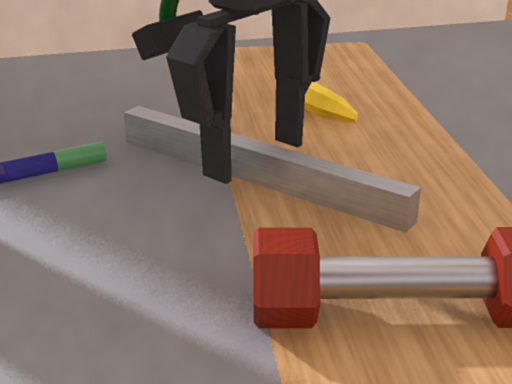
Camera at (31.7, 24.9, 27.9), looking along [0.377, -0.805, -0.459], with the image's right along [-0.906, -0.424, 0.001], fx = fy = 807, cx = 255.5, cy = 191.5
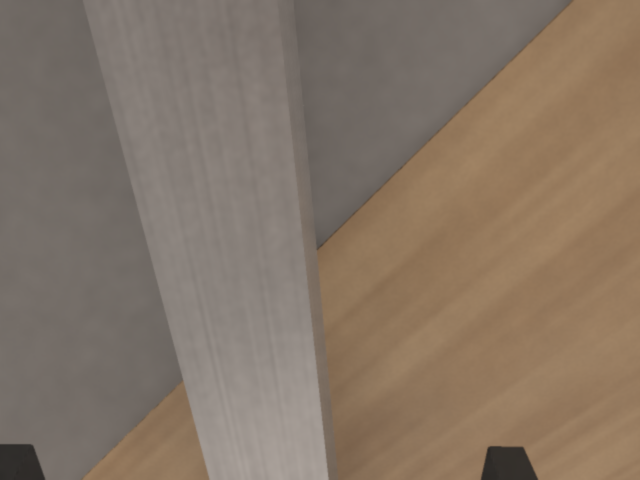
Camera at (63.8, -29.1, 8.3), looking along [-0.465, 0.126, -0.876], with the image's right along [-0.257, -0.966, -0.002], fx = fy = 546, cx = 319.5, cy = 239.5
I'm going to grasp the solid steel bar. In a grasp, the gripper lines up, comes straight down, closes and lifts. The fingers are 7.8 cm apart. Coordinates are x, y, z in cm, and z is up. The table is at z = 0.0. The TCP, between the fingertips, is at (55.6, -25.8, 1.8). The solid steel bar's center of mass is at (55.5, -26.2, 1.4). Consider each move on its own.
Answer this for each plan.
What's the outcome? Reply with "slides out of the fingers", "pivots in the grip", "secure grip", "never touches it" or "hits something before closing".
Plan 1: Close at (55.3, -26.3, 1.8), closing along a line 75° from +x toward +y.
secure grip
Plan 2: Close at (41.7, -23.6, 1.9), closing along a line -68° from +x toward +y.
slides out of the fingers
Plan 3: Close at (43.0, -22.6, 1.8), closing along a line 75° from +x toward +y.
pivots in the grip
